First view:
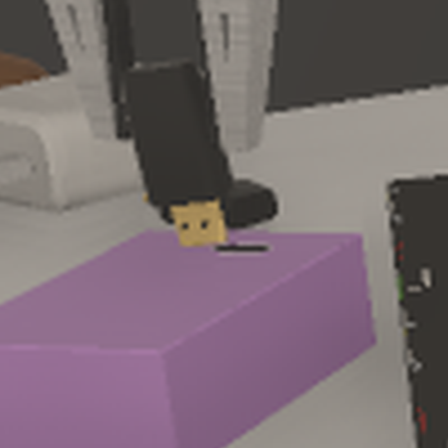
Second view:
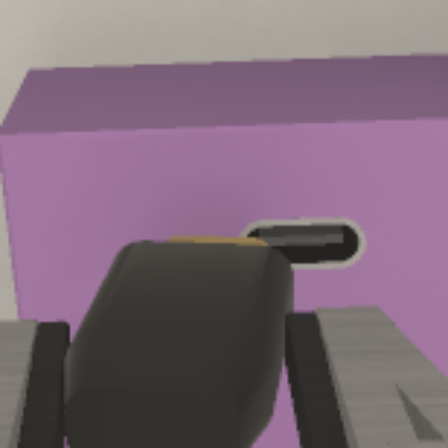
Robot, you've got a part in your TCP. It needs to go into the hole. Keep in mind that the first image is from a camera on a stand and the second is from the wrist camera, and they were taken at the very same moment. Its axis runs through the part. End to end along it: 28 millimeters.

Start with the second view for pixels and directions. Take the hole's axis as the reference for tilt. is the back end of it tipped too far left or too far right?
left
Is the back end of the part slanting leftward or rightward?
It slants leftward.
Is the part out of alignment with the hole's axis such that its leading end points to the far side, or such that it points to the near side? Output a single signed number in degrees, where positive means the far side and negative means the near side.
0
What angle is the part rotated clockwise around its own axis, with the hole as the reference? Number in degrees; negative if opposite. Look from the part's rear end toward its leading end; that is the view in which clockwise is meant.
1
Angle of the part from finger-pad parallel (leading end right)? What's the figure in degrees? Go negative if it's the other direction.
10
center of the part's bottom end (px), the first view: (204, 243)
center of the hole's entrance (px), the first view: (242, 248)
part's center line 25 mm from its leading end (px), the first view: (163, 85)
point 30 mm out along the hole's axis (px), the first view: (213, 55)
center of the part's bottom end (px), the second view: (217, 249)
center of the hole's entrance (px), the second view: (301, 244)
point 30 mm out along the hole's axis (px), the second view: (319, 443)
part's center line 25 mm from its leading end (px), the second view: (161, 408)
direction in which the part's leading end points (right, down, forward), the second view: [0.11, -0.42, 0.90]
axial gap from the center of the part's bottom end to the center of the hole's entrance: 0.6 mm
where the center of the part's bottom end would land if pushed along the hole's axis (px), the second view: (217, 246)
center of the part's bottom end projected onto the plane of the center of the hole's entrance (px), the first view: (205, 247)
